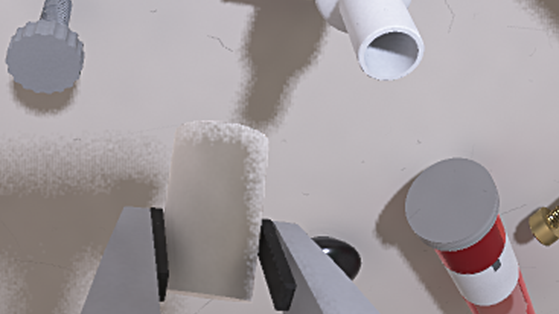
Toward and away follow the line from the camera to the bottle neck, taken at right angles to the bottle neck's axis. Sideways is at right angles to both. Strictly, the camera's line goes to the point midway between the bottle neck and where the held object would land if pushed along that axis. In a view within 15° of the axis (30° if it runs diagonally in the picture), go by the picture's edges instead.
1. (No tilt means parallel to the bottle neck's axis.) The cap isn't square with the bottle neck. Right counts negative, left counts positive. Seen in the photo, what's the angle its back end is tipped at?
16°

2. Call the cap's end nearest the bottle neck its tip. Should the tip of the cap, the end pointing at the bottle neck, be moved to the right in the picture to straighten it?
No

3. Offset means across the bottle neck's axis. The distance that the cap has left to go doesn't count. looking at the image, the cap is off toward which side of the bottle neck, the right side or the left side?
the left side

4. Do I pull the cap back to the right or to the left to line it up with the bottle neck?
right

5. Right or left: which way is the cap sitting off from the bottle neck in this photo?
left

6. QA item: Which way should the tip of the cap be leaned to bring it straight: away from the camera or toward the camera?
The tip should be leaned 25° away from the camera.

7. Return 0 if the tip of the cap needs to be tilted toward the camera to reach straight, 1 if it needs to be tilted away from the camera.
1
